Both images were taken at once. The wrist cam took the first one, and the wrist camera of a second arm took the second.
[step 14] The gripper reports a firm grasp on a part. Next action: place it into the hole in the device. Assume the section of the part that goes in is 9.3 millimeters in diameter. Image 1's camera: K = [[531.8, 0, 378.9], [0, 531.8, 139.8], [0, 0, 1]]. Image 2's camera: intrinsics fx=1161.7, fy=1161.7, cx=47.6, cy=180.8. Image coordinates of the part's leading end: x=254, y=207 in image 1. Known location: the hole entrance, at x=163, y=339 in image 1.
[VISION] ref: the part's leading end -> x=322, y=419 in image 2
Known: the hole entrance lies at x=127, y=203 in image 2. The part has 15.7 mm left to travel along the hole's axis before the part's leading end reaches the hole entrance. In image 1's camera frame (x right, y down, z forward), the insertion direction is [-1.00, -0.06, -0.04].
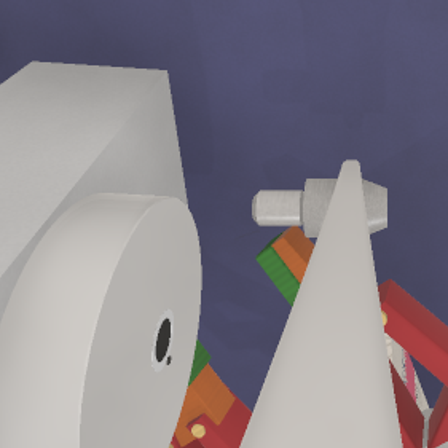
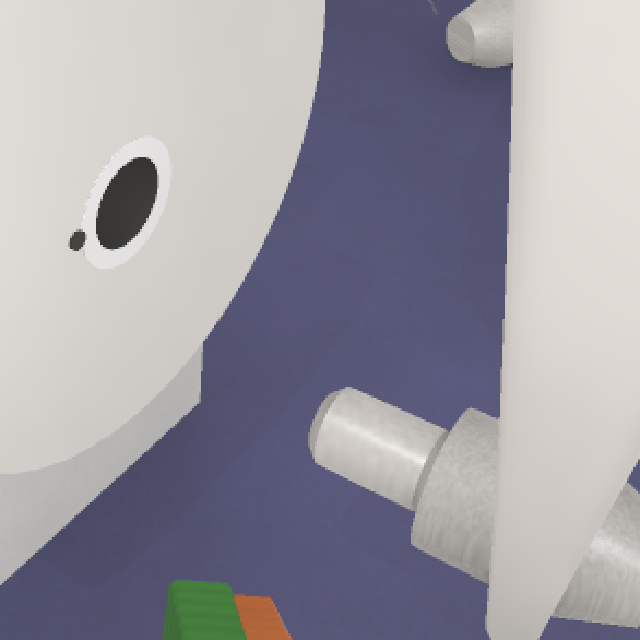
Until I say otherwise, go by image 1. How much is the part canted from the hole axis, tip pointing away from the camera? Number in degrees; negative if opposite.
3
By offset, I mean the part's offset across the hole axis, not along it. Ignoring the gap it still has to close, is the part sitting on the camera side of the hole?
No
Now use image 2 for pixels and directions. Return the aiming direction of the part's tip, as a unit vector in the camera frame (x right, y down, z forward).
[-0.79, -0.32, 0.53]
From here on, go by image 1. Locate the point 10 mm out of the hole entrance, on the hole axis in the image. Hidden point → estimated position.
x=206, y=341
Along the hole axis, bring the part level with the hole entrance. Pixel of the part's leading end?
x=195, y=204
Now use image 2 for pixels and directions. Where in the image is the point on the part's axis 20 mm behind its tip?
x=499, y=503
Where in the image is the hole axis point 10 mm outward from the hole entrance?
x=212, y=242
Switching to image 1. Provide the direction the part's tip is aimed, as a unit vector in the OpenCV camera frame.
[-1.00, 0.00, 0.00]
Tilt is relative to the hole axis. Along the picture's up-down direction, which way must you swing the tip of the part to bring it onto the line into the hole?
Upward
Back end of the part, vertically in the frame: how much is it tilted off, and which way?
3°, up
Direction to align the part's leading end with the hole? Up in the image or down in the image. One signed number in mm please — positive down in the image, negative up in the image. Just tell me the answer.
33
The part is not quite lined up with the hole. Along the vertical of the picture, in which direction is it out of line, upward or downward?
Upward
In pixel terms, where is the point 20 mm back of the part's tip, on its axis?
x=329, y=207
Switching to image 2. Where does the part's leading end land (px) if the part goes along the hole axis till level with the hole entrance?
x=207, y=358
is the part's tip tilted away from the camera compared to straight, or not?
no
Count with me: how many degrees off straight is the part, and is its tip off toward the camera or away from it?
3 degrees, toward the camera.
